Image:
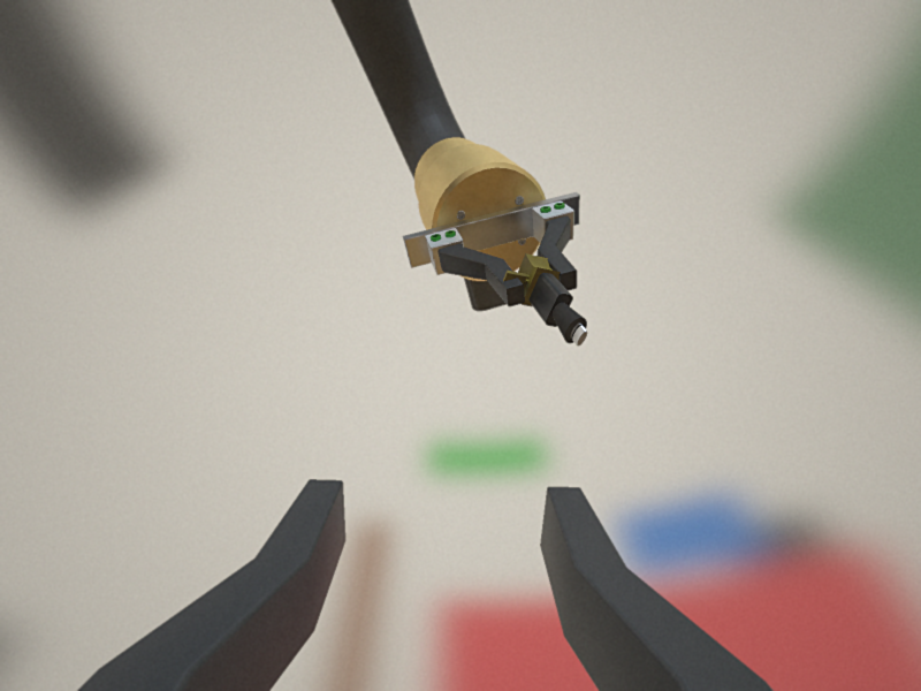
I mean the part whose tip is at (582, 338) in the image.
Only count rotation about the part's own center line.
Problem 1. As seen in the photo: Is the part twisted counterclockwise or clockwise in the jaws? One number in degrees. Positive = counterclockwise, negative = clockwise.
-27
